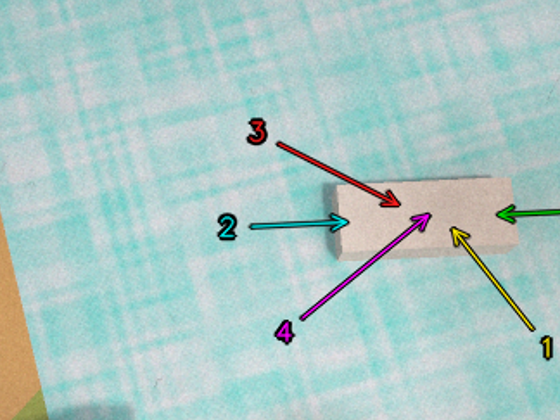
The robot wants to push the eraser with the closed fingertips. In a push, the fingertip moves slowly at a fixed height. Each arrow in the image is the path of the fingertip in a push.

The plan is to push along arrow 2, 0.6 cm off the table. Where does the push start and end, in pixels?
From [251, 226] to [346, 222]

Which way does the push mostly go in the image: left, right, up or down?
right

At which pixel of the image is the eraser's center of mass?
[422, 219]

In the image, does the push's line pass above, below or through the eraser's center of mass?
Through it

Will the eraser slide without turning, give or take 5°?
Yes
